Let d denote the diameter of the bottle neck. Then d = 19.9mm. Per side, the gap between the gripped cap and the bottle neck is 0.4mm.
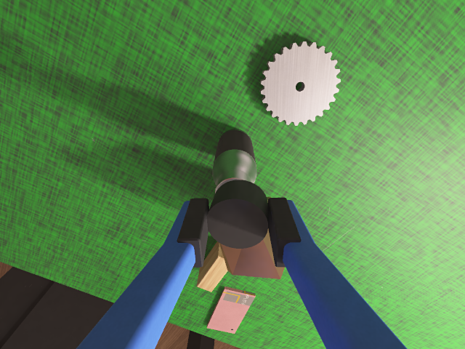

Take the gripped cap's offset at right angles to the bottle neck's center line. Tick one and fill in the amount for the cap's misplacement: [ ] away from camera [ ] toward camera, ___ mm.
Toward camera, 3 mm
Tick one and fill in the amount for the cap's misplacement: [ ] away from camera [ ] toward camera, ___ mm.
Toward camera, 3 mm
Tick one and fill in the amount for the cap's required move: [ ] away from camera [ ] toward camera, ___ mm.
Away from camera, 3 mm
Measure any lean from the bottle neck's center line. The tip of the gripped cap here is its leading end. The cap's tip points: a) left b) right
b
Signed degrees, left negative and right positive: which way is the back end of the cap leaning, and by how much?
-6°
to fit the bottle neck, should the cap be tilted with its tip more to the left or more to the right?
left
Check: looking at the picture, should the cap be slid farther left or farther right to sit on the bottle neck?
Farther left
